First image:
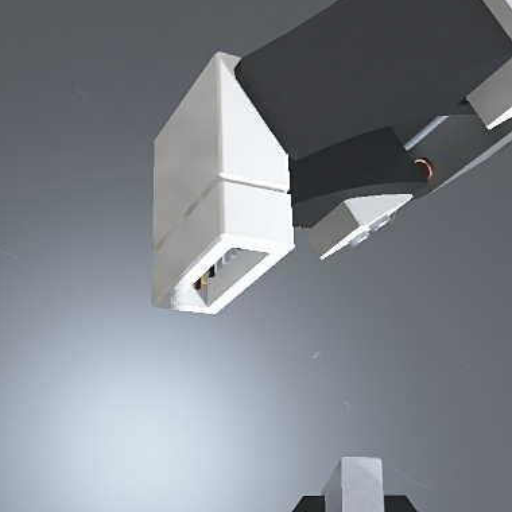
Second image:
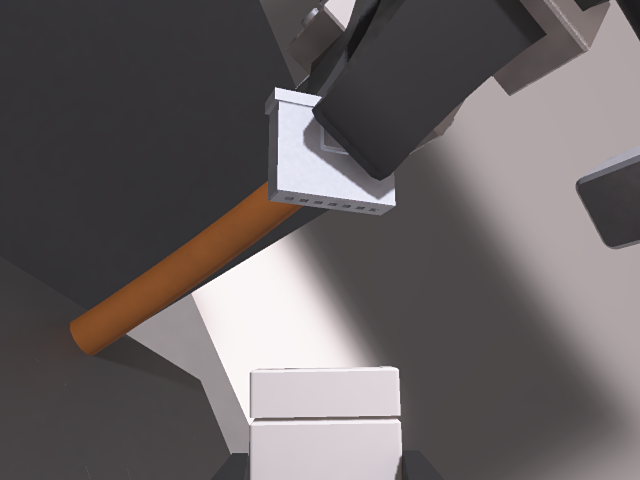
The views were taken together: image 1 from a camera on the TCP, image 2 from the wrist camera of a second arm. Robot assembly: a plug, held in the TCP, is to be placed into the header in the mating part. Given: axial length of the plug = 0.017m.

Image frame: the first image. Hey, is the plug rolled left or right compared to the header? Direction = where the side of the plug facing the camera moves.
Left
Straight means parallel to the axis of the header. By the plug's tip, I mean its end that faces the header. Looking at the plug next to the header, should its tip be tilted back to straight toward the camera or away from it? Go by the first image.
Its tip should be tilted back toward the camera.
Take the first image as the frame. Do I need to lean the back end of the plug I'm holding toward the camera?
No.
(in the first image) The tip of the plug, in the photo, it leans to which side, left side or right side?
right
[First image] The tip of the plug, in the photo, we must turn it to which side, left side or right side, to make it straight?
left
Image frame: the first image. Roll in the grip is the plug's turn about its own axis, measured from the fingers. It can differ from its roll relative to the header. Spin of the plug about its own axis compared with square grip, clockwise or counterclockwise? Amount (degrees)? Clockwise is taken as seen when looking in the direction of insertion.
9° clockwise
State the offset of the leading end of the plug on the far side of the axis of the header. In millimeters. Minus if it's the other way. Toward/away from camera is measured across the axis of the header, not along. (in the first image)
6.6
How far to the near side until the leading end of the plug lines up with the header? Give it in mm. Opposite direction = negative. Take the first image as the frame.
6.6
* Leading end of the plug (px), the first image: (348, 475)
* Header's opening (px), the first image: (218, 279)
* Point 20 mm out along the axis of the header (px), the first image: (222, 424)
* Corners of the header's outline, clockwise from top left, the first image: (172, 303), (231, 246), (270, 252), (207, 307)
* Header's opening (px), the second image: (324, 368)
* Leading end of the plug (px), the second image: (332, 204)
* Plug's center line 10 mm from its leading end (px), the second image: (331, 147)
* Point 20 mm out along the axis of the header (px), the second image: (322, 260)
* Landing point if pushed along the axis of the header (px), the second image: (335, 371)
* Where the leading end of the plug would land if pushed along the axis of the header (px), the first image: (330, 289)
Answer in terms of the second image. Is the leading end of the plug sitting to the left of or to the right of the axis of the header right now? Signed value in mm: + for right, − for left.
1.9
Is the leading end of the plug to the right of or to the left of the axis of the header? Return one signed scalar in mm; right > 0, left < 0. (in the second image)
1.9
